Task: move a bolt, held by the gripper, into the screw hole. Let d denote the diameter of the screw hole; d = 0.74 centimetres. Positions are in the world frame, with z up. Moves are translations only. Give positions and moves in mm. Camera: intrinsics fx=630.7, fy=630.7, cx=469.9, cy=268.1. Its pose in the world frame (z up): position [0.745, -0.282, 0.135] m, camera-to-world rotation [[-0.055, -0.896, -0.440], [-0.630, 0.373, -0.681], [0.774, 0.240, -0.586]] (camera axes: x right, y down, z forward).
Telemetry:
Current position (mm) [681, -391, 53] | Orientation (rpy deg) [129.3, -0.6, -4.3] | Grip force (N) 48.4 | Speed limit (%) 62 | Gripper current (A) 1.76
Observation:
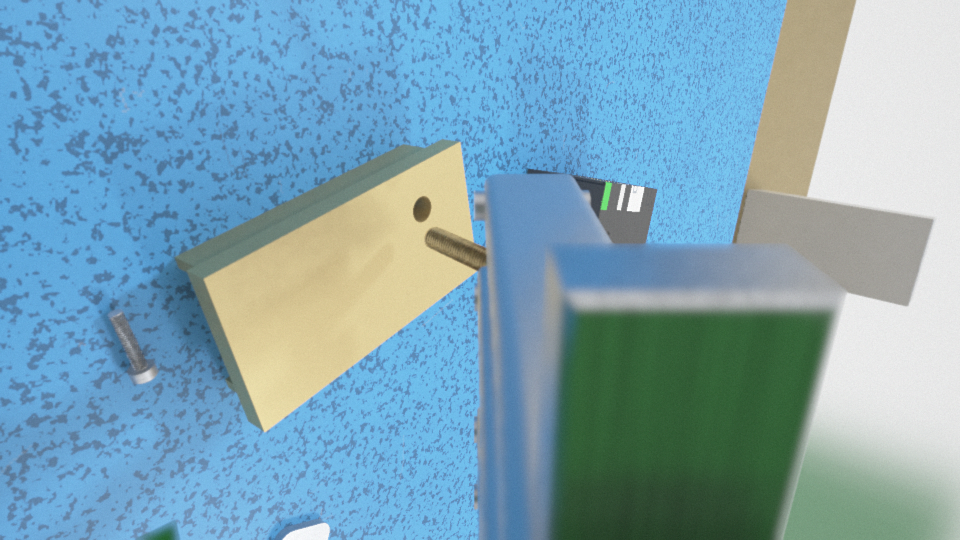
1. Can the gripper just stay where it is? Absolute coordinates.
[681, -391, 53]
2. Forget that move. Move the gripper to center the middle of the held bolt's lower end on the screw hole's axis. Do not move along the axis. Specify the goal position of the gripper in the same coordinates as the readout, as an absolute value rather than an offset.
[684, -398, 53]
